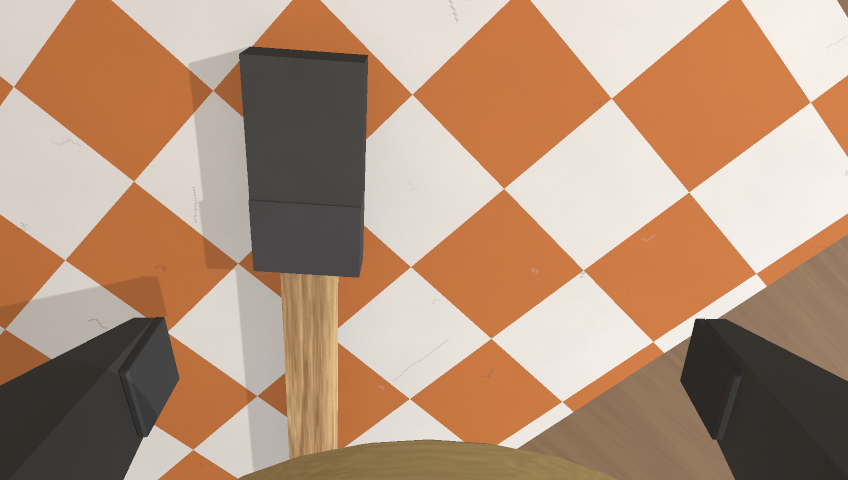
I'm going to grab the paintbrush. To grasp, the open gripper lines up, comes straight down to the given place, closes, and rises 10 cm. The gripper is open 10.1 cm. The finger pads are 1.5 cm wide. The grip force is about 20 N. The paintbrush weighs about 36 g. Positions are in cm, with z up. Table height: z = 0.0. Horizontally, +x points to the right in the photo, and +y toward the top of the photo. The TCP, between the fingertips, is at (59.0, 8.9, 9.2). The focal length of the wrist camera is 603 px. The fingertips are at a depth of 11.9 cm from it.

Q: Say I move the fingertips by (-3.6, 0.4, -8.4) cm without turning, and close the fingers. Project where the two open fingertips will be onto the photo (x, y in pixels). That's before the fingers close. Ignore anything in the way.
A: (159, 174) and (476, 174)

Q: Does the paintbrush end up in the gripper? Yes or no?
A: Yes
